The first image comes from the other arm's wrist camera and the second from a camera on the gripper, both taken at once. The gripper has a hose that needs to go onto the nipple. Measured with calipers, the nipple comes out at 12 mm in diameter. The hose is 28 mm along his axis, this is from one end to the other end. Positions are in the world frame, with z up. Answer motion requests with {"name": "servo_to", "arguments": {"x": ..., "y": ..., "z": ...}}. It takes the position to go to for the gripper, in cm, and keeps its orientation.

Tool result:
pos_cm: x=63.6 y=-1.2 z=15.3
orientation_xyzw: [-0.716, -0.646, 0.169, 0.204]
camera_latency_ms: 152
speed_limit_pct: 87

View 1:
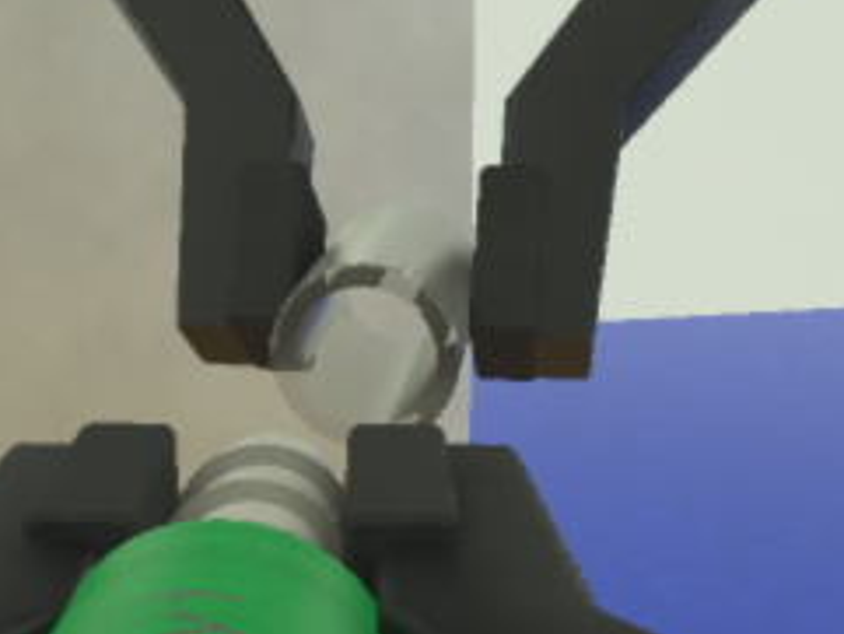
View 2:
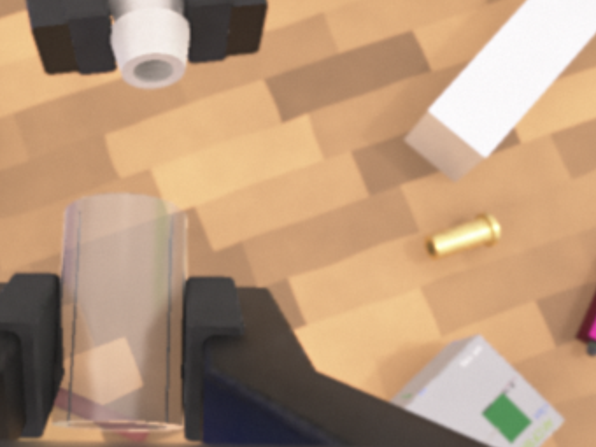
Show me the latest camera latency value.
152 ms
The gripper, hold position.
{"name": "servo_to", "arguments": {"x": 63.6, "y": -1.2, "z": 15.3}}
